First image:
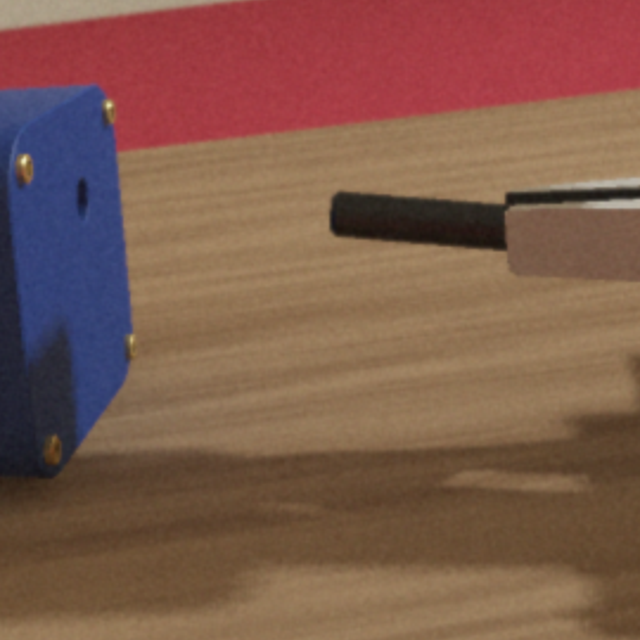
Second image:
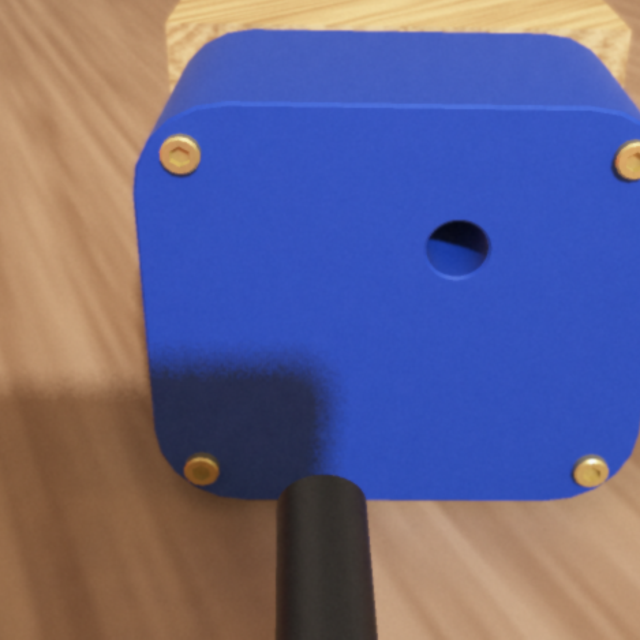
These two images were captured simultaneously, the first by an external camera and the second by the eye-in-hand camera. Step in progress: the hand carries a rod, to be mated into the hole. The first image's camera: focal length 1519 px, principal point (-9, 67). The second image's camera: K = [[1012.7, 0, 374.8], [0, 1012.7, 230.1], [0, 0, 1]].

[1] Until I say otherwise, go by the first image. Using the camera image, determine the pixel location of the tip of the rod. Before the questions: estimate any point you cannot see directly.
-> (330, 213)

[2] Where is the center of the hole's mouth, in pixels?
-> (83, 200)

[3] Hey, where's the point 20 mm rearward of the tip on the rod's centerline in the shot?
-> (478, 225)

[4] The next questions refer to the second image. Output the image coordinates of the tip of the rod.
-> (321, 496)

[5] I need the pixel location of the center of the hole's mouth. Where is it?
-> (457, 250)

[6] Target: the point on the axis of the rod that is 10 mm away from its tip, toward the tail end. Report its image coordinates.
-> (325, 614)

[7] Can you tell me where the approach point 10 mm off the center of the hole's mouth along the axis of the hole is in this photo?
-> (466, 295)

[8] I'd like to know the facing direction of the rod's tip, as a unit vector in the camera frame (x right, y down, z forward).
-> [-0.07, -0.55, 0.83]

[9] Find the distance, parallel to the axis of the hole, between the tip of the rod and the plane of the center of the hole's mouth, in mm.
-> 40.0 mm

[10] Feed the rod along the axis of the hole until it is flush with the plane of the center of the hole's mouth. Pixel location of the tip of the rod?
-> (332, 249)

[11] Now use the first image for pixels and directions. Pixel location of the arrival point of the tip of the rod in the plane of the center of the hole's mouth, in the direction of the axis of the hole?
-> (59, 220)

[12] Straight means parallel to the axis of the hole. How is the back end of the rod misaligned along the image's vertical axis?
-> Tilted down

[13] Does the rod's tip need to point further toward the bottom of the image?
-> Yes

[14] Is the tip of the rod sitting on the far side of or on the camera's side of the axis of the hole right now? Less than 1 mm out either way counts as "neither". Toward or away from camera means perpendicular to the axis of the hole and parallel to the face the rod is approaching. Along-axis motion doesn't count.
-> camera's side

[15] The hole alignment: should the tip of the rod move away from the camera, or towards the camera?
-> away

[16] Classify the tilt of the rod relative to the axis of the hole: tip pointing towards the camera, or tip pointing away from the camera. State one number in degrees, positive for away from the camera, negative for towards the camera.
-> -5

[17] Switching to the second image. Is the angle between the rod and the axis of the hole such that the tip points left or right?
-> left
